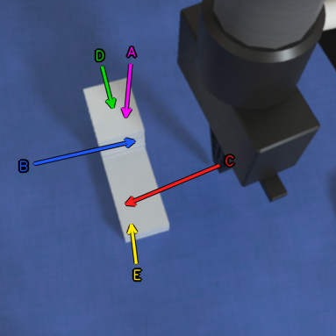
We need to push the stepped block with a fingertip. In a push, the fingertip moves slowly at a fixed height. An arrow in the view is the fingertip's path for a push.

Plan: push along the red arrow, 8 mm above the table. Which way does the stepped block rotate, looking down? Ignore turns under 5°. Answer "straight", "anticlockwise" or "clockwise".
clockwise
